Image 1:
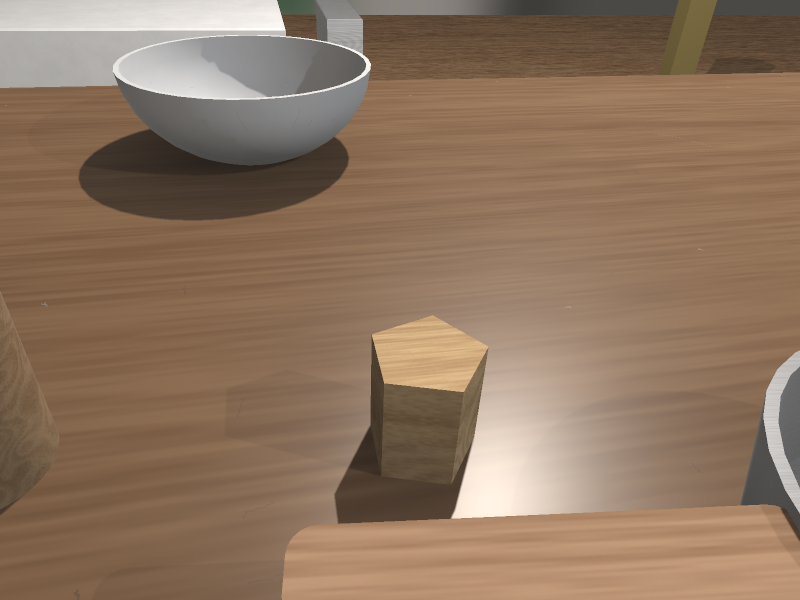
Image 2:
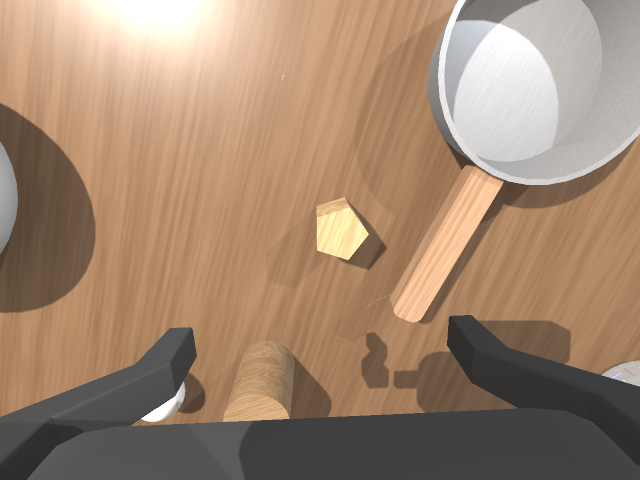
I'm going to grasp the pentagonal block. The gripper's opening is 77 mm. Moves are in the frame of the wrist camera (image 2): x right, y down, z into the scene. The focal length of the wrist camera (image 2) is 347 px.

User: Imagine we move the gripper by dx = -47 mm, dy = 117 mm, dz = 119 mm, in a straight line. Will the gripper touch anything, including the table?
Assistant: No.

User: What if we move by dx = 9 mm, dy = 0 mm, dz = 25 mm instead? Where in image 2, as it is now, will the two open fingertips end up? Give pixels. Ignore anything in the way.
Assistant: (241, 322) and (446, 313)
